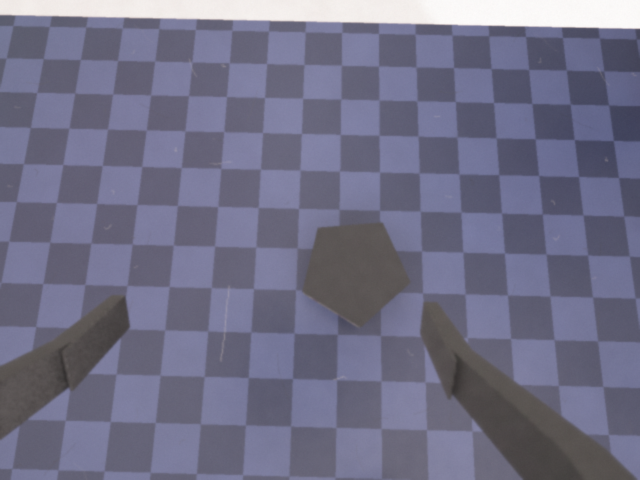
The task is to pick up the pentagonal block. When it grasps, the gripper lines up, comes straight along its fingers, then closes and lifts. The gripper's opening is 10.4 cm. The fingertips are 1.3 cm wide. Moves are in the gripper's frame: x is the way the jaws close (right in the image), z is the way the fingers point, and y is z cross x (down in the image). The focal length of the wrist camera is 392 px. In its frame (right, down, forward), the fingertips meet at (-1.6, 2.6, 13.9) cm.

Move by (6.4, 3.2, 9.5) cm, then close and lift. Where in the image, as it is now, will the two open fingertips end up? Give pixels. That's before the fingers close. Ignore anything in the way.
(313, 284) and (484, 287)

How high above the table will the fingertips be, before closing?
1.7 cm

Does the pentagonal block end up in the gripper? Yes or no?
No

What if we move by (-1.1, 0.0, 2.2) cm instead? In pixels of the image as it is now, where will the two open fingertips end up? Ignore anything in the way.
(126, 284) and (381, 289)

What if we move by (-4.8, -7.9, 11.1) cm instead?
(117, 87) and (302, 90)

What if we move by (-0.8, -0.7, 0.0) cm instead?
(103, 292) and (401, 298)

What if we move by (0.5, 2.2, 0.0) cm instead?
(149, 363) and (428, 370)
